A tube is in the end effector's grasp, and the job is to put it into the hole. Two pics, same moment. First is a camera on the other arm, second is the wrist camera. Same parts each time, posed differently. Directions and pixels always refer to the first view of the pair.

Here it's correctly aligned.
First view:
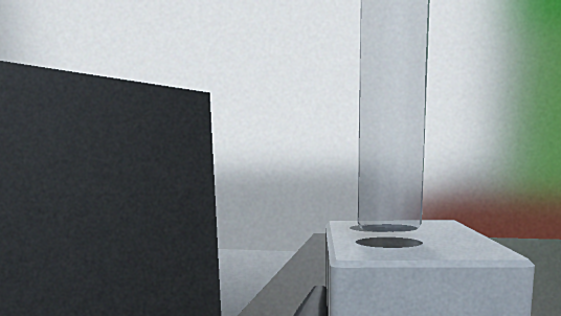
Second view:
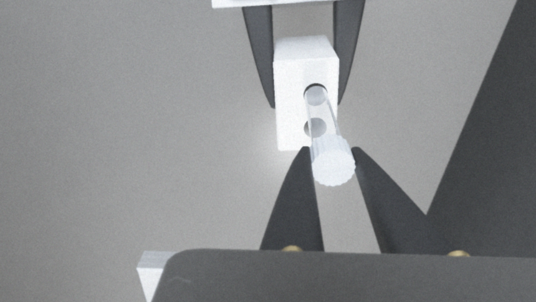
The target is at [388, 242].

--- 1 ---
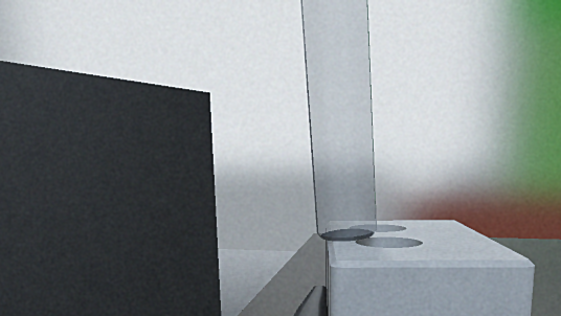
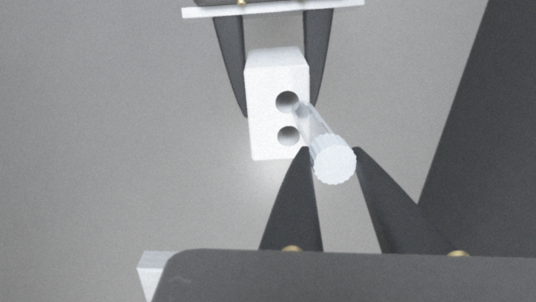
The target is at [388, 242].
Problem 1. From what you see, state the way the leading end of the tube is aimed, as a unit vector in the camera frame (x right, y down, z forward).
[0.08, 0.96, 0.28]
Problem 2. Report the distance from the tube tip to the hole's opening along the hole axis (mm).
0.7 mm

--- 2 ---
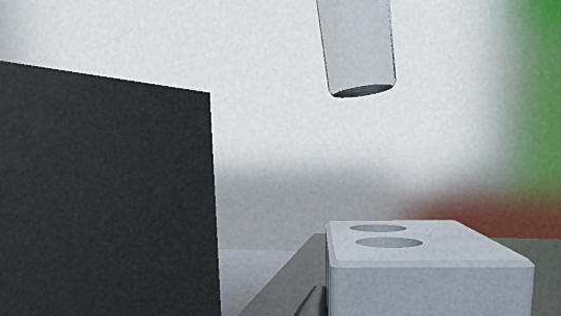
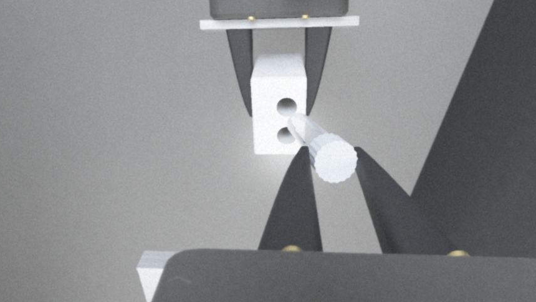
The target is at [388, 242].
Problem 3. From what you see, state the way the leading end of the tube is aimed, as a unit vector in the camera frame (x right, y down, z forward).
[0.16, 0.89, 0.44]
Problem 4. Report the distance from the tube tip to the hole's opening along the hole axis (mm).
29.9 mm
